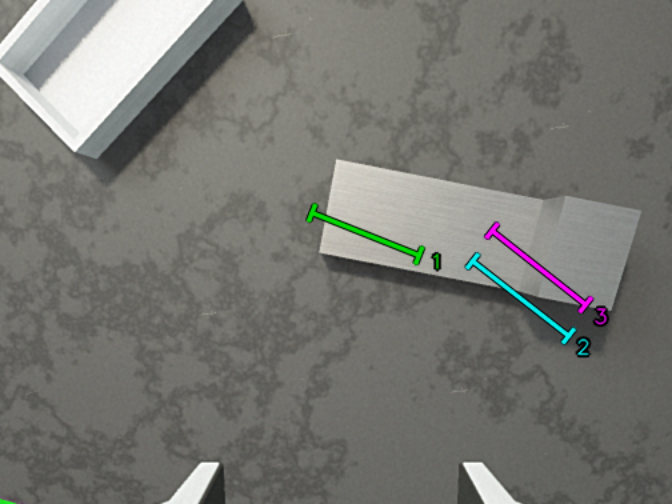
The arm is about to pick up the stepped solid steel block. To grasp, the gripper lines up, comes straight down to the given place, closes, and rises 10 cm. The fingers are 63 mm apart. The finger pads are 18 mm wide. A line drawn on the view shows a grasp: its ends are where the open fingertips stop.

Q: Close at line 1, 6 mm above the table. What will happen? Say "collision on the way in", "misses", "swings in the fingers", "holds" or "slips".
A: collision on the way in
